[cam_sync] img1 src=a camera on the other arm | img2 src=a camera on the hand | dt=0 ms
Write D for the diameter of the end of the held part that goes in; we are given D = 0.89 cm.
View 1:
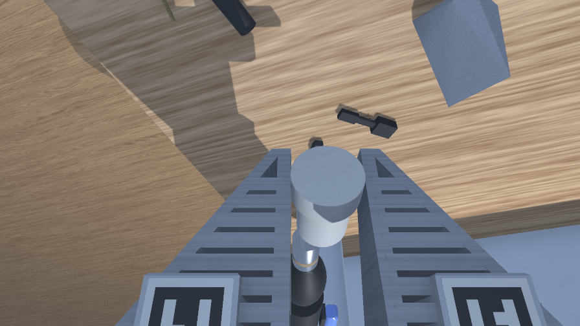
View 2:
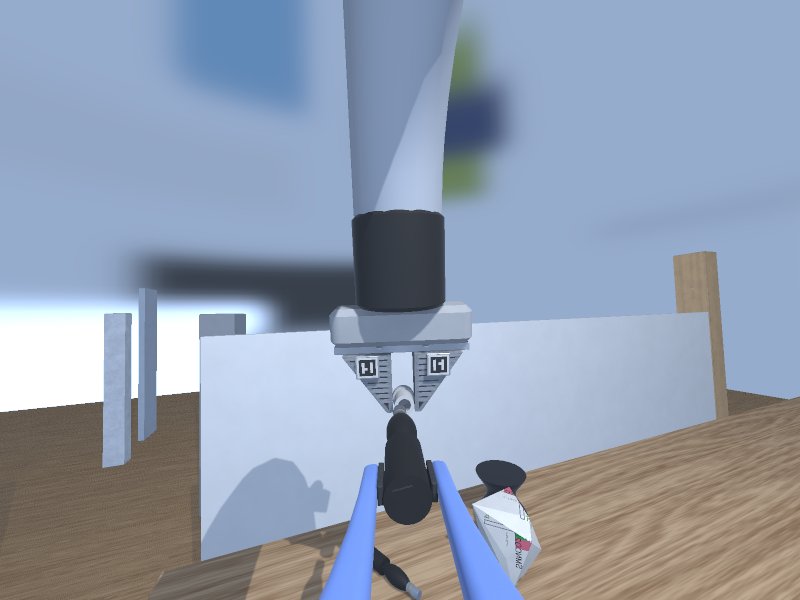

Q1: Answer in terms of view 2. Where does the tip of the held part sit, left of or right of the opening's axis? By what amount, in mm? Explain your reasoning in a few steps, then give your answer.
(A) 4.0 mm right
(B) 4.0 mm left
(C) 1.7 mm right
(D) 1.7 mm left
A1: Tip at [399, 410], opening at [404, 405]
Gap along the axis ≈ 9.6 mm
Pushed straight in, it lands at [399, 406]
Its miss has a component of 5.5 px left
Scale that way ≈ 1.39 px/mm
Offset = 5.5 / 1.39 = 4.0 mm
=> B
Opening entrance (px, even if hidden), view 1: [321, 223]
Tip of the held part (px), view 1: [306, 238]
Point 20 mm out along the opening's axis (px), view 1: [317, 252]
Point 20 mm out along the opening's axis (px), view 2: [406, 415]
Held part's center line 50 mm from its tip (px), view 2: [402, 444]
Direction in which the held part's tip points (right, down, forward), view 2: [-0.03, 0.02, 1.00]
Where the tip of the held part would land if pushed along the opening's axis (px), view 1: [307, 223]
